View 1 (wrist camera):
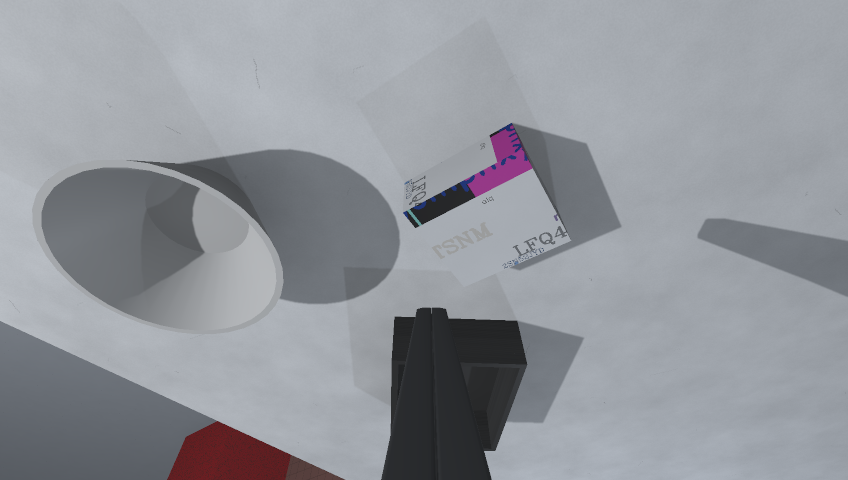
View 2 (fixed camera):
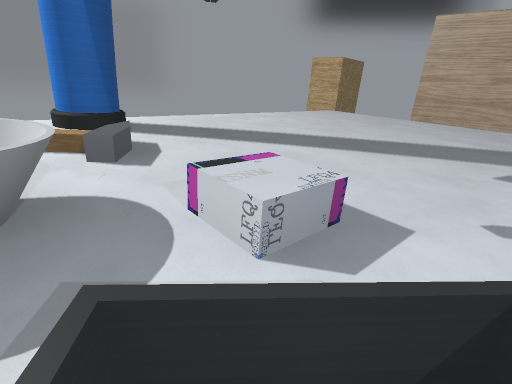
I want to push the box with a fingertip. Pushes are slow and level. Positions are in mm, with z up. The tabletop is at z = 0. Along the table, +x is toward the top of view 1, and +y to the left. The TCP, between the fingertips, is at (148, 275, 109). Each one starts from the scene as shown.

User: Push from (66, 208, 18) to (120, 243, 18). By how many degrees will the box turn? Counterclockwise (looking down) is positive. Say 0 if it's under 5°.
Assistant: 0

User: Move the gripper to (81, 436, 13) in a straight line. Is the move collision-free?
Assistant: No.

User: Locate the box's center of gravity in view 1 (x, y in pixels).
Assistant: (486, 211)

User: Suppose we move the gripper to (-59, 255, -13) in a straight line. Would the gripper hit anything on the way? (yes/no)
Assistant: yes

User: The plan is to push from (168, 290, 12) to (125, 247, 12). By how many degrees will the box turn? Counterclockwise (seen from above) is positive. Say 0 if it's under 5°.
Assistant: 0

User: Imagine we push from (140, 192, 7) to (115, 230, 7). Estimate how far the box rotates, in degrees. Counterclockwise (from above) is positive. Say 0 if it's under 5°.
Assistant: -25
